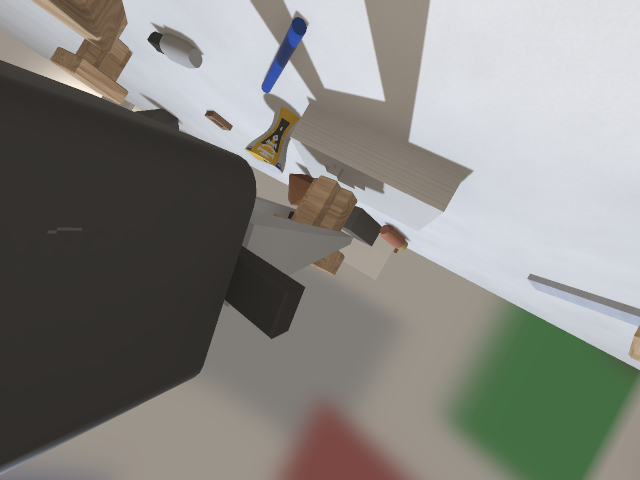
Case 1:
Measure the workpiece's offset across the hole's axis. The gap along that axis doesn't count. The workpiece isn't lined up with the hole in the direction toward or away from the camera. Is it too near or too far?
Too near
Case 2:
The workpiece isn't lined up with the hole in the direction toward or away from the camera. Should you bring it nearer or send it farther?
Farther
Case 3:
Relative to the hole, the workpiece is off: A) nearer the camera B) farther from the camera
A
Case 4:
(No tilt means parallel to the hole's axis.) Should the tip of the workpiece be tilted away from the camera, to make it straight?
No
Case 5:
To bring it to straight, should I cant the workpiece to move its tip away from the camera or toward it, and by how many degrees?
Tip toward the camera, 3°
